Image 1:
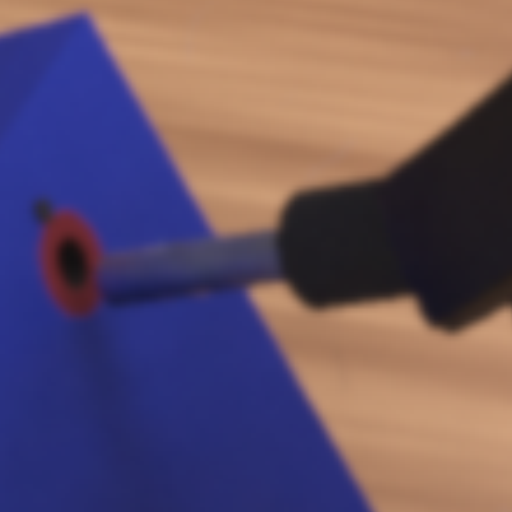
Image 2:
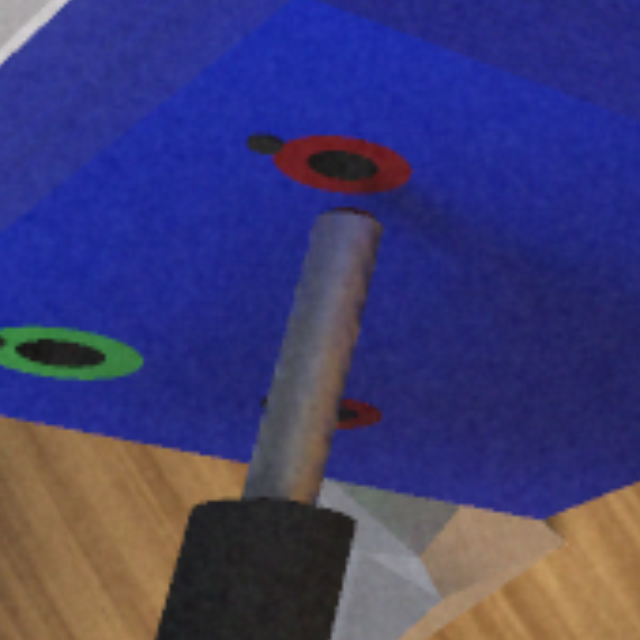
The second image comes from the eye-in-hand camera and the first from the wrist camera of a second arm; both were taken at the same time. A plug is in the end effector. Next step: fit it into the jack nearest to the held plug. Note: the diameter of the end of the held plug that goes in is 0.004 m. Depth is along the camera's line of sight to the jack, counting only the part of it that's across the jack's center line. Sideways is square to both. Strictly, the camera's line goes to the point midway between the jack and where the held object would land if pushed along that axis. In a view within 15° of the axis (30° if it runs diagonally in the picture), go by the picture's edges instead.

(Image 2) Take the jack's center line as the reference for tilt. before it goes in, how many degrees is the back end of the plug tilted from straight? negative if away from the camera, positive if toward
-3°
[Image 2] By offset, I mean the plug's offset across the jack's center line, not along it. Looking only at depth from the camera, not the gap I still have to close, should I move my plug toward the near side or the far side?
Toward the near side.
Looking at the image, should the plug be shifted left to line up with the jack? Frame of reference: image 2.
Yes
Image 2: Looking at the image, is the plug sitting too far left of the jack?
No
